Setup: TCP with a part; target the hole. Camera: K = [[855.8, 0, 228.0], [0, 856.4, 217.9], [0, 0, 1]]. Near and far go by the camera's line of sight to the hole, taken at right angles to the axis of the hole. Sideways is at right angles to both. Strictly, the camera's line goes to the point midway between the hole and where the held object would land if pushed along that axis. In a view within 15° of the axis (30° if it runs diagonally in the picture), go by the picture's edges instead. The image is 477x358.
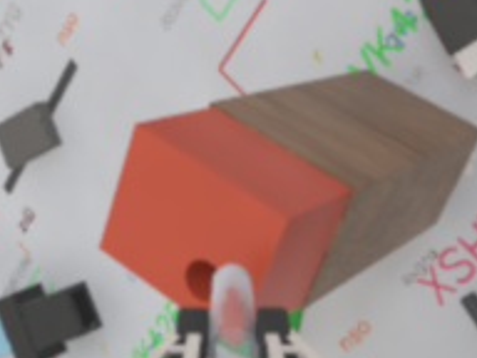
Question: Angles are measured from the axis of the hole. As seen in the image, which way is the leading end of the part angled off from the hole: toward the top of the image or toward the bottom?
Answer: top
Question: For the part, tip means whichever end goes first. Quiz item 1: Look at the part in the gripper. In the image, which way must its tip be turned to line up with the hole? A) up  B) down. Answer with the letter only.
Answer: B
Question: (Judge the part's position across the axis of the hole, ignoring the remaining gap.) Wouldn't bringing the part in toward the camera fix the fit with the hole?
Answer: No
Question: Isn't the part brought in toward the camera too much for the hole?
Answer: Yes
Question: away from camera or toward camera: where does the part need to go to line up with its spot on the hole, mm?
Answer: away from camera, 13.9 mm
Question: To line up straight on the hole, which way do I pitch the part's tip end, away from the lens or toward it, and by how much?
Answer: Toward the lens, 32°
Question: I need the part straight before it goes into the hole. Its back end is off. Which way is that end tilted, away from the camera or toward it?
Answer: Toward the camera.
